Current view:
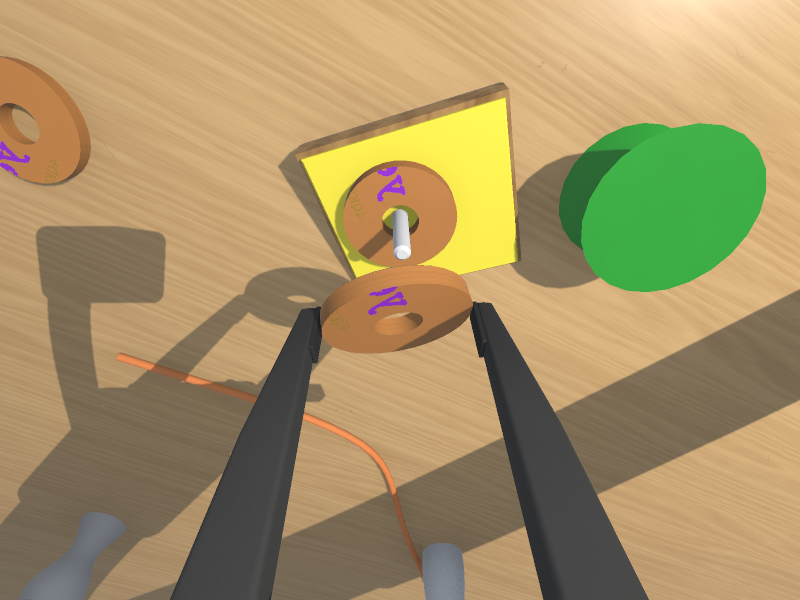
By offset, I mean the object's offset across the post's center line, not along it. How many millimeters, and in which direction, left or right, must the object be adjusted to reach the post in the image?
3.0 mm, right
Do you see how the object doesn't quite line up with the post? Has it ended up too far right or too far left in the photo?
It's ended up too far left.
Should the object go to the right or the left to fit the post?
It should go to the right.
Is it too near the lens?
No
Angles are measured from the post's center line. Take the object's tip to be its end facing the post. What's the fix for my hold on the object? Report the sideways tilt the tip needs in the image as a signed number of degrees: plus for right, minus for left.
9°
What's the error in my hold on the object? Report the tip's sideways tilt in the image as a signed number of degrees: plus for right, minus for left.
-9°
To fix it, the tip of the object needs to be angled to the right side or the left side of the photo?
It needs to be angled to the right side.
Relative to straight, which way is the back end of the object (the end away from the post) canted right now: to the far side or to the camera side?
Far side
